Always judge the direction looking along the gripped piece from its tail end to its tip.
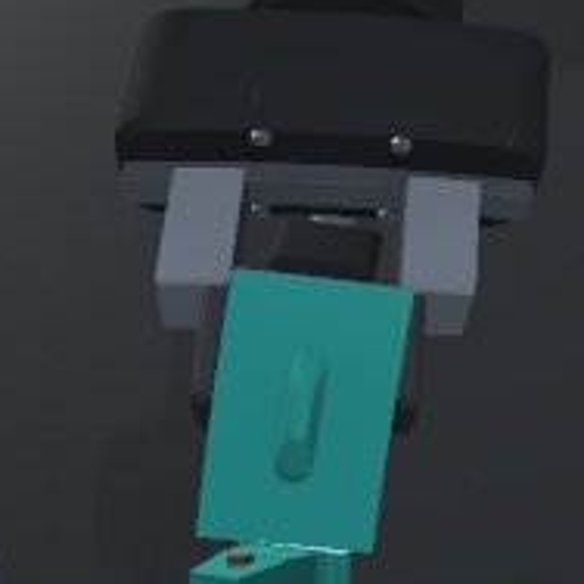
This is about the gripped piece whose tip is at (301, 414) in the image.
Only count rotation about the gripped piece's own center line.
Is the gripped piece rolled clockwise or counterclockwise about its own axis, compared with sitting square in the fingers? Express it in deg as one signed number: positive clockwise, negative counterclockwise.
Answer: -5
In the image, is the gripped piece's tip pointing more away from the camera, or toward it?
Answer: Toward
